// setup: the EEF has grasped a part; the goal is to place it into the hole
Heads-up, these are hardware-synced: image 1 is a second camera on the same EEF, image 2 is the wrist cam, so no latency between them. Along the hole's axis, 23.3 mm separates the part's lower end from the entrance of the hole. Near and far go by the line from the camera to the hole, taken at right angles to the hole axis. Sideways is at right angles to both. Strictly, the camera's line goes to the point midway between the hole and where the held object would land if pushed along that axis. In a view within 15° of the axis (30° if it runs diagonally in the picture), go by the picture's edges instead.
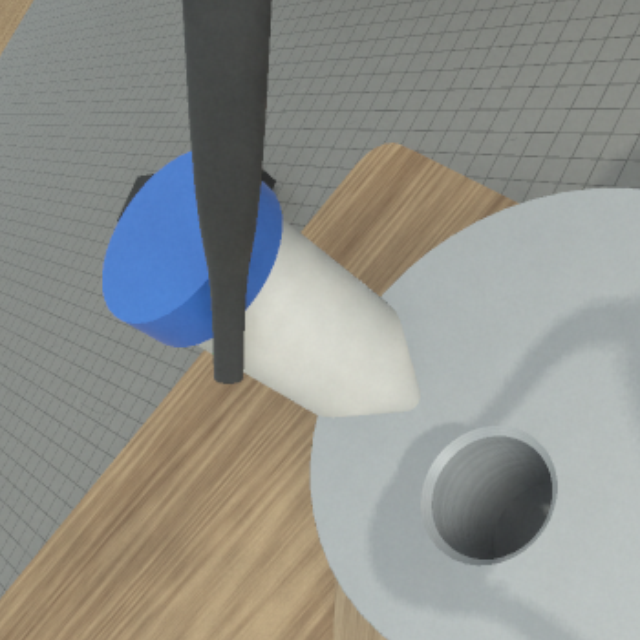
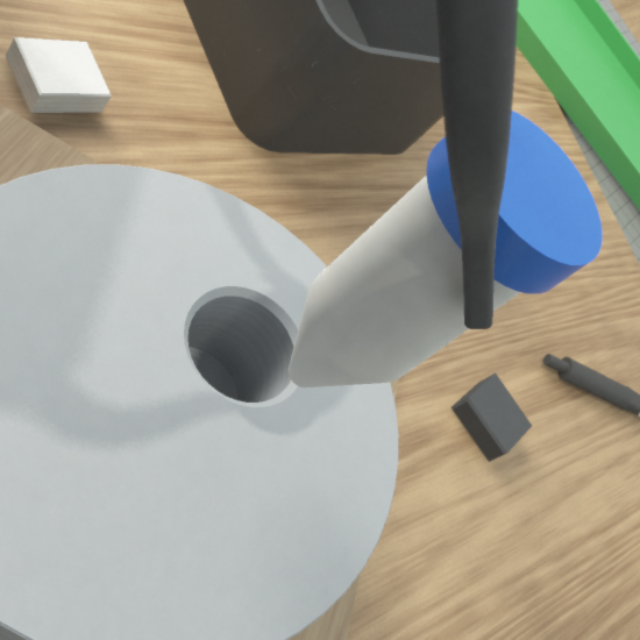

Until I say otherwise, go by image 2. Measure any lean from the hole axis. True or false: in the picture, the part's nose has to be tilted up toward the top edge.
True
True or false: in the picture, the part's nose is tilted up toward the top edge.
False
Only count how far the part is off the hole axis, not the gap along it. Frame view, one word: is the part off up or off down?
down
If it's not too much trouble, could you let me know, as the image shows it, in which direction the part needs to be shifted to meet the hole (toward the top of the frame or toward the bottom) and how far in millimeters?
Toward the top of the frame, 14 mm
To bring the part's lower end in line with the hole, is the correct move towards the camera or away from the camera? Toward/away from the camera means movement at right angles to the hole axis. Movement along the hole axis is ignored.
Away
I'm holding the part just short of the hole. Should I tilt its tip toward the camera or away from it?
Away from the camera.
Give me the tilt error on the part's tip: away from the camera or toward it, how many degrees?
Toward the camera, 3°
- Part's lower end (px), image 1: (407, 397)
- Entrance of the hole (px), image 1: (485, 493)
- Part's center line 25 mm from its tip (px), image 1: (345, 355)
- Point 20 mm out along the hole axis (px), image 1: (442, 462)
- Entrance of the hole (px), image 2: (247, 345)
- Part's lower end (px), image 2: (301, 374)
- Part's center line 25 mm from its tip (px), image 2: (363, 323)
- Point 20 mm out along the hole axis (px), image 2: (287, 312)
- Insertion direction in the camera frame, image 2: [-0.66, 0.43, 0.62]
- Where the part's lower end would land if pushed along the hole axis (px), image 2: (252, 409)
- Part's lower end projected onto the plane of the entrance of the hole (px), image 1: (456, 435)
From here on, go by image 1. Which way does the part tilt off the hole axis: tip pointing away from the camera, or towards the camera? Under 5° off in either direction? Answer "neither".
neither
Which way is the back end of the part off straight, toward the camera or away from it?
Toward the camera, by 3°.
